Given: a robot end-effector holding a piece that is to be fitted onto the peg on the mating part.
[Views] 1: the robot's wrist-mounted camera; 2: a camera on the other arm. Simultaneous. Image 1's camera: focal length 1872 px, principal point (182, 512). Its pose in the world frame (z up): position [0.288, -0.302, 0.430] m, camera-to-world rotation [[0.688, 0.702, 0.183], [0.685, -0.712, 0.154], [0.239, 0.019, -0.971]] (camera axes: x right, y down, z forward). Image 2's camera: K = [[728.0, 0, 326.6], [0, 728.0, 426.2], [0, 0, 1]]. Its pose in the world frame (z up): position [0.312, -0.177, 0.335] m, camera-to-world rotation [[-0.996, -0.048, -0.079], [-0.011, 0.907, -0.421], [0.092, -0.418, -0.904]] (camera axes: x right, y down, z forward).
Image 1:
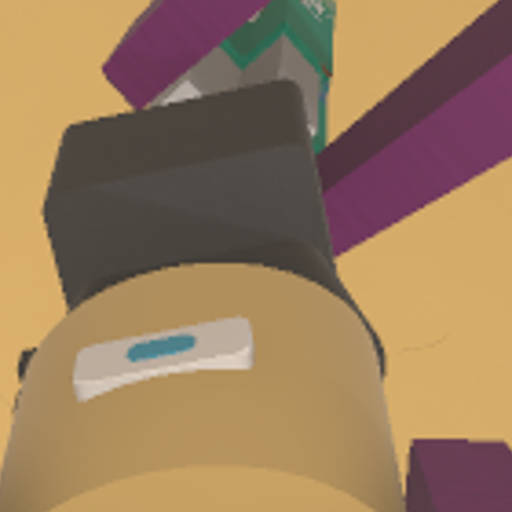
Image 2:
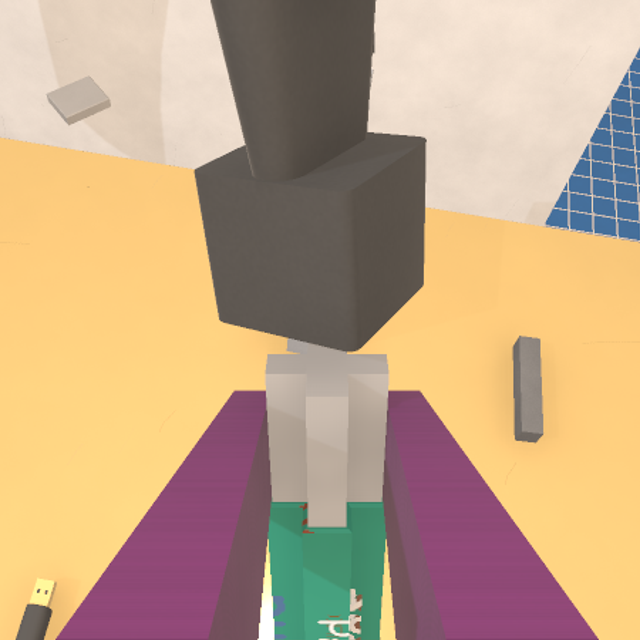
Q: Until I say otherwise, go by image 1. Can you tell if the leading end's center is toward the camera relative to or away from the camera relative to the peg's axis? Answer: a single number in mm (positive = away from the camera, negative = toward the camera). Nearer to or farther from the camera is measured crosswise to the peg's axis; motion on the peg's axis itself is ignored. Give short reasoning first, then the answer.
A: Image 1: leading end at (203, 216), peg at (226, 169)
Image 2: leading end at (323, 301), peg at (327, 363)
Let g be the gap along the axis, d the offset away from image 1's camera, and s the offset to the right in image 1
s ≈ -1.4 mm
In image 1 it looks 5.4 mm out along the axis: 0.27 g + 0.96 d + 0.01 s = 5.4
In image 2 it looks 10.2 mm out along the axis: 0.86 g + 0.41 d - 0.29 s = 10.2
Solving: g = 10.0 mm, d = 2.8 mm
Final answer: +2.8

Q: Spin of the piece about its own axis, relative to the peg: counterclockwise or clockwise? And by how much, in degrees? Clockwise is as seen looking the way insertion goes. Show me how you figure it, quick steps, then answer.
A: Across its leading end, its midline runs from (86, 240) to (321, 192)
Matched to the peg, that would run from (116, 292) to (294, 137)
So it's rolled about 30° clockwise
Final answer: Clockwise, 30 deg

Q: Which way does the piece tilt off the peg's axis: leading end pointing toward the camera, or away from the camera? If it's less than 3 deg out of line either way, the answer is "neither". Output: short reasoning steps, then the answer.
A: If it were straight, the piece would be seen about 17° from end-on
It's seen about 18° from end-on
Its rear end leans 18 - 17 = 1° away from the camera, so its leading end points toward the camera
Final answer: neither

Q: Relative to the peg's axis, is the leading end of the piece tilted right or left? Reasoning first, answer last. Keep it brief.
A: Leading end at (203, 216)
50 mm back along its center line: (197, 407)
If it were straight, that would be at (162, 389)
The difference has a component of 38.0 px right
At about 11.92 px/mm, that's 38.0 / 11.92 = 3.2 mm
Its rear end leans asin(3.2 / 50) = 4° that way, so its leading end points left
Final answer: Left

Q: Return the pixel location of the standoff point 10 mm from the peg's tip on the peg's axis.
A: (221, 194)

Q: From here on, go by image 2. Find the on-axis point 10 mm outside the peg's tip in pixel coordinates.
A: (327, 310)

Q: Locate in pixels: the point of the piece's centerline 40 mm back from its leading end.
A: (304, 30)

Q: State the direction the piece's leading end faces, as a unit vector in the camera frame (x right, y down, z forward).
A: [0.06, 0.80, 0.59]

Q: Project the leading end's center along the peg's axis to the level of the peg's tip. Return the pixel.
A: (323, 354)

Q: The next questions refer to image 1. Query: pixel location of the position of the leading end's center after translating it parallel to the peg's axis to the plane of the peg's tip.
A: (209, 190)
